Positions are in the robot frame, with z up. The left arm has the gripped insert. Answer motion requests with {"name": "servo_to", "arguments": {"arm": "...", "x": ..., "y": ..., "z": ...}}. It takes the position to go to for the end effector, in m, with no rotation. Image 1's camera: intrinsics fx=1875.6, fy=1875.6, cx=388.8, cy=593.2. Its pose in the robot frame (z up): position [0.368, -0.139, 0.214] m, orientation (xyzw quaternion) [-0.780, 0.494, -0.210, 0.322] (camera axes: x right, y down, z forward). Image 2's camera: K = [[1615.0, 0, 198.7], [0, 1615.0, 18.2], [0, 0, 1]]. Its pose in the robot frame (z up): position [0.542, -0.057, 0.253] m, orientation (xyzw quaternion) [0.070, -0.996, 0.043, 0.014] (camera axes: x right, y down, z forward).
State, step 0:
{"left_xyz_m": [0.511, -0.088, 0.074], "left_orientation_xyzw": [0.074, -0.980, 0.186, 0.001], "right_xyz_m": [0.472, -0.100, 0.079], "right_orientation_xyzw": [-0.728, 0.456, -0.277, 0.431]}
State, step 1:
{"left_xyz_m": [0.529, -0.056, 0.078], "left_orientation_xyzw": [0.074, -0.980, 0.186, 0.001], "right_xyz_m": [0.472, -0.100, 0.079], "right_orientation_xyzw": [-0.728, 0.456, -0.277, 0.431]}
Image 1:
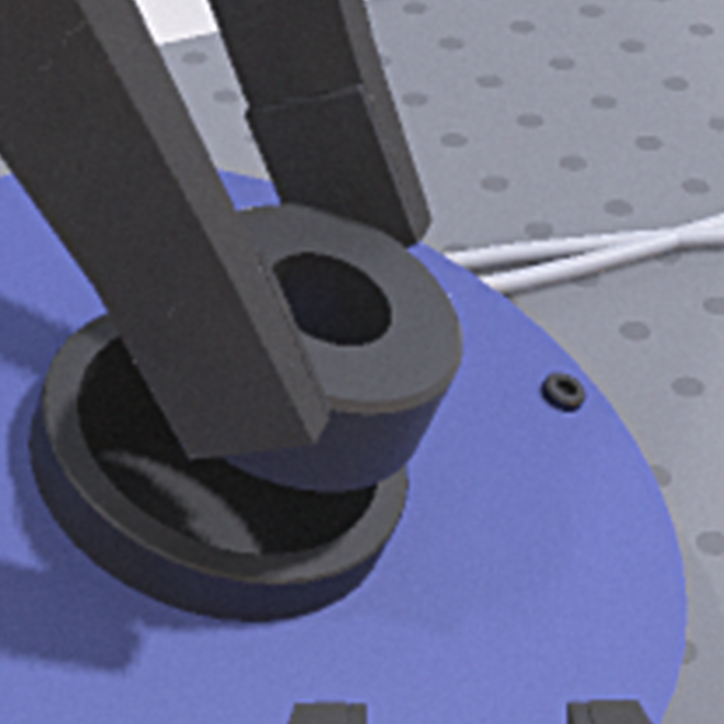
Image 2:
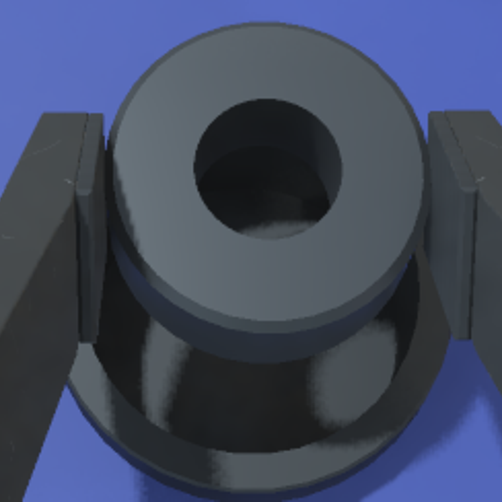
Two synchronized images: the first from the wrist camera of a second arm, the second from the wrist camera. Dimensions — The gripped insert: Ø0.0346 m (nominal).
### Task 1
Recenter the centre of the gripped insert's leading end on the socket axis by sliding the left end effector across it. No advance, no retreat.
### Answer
{"name": "servo_to", "arguments": {"arm": "left", "x": 0.529, "y": -0.052, "z": 0.080}}
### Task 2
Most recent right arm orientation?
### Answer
[-0.728, 0.456, -0.277, 0.431]
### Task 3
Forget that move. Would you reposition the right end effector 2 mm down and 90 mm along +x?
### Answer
{"name": "servo_to", "arguments": {"arm": "right", "x": 0.562, "y": -0.100, "z": 0.077}}
